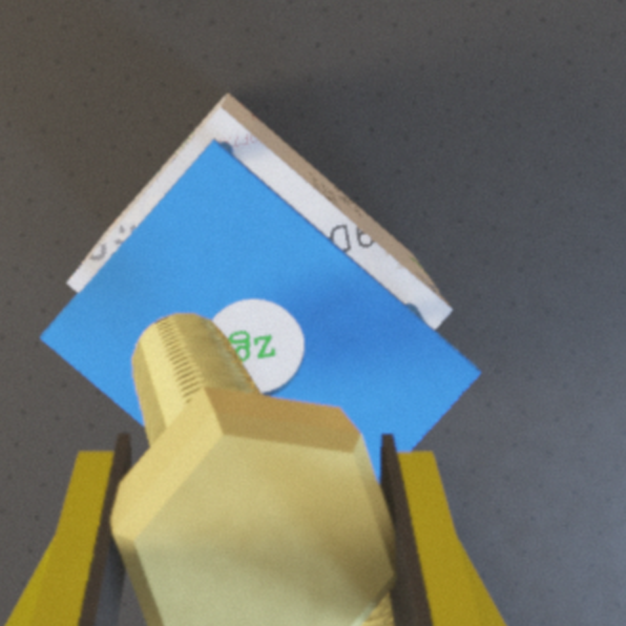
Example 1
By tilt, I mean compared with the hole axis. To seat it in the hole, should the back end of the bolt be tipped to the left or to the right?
left
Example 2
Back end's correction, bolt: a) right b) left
b
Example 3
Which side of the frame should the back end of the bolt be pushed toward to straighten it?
Left
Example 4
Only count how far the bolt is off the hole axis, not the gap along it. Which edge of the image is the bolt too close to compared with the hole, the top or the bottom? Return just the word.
top
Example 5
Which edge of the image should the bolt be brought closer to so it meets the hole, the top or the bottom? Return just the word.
bottom
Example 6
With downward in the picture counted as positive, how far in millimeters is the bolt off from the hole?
-1.1 mm
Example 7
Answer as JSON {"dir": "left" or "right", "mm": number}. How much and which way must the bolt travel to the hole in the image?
{"dir": "right", "mm": 13.7}
